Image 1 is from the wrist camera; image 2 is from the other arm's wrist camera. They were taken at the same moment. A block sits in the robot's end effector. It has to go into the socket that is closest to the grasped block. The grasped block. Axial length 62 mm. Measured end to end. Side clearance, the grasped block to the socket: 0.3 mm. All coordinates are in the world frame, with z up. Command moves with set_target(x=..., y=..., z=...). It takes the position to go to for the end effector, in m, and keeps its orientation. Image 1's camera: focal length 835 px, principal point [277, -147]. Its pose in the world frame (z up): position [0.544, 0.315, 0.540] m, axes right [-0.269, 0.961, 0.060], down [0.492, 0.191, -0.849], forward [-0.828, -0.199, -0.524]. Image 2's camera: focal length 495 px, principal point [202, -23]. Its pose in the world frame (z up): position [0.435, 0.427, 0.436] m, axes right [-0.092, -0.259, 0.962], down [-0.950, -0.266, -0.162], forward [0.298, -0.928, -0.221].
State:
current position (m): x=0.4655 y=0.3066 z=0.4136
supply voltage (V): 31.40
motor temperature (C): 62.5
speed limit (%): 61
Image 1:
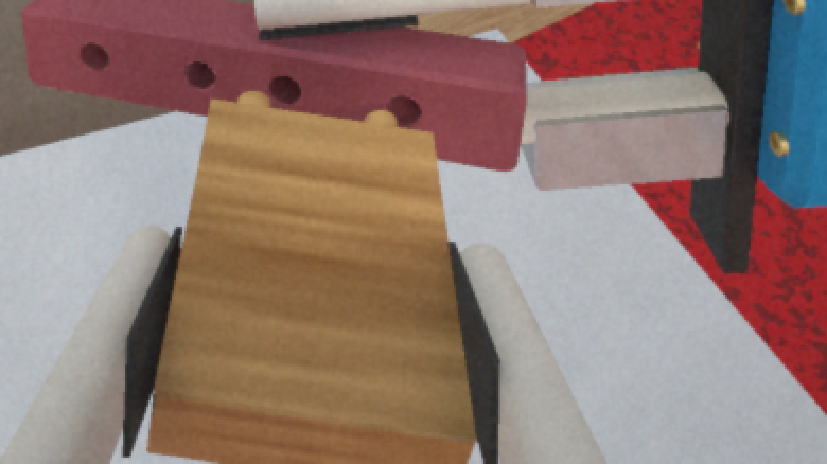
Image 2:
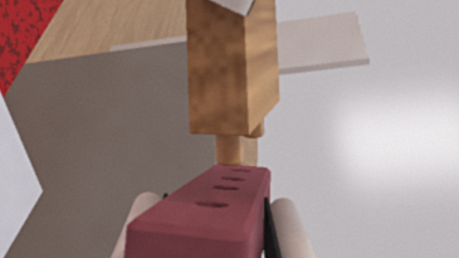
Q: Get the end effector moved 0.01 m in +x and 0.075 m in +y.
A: set_target(x=0.4755, y=0.3816, z=0.4136)
